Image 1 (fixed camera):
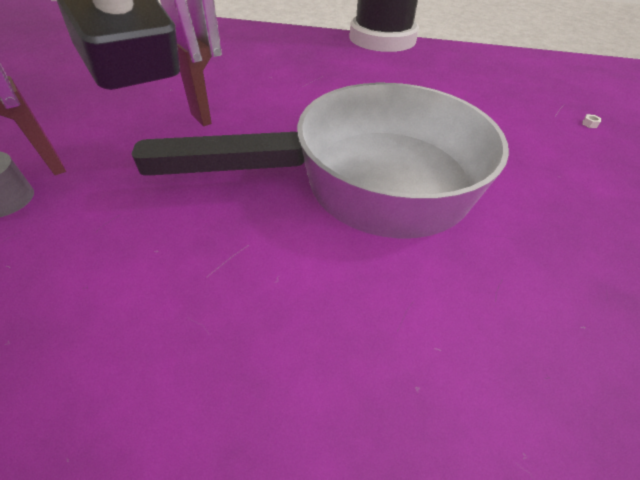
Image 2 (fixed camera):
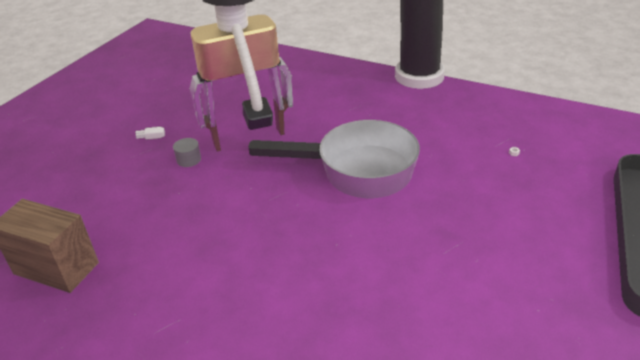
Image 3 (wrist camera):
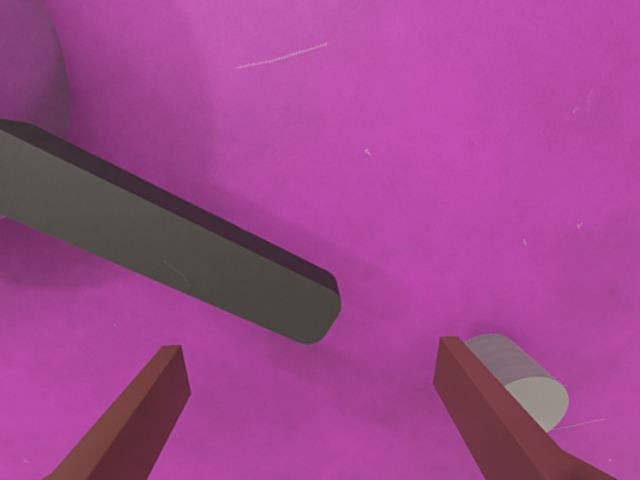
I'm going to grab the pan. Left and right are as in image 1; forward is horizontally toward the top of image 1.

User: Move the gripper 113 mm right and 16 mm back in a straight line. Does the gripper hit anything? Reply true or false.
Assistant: true
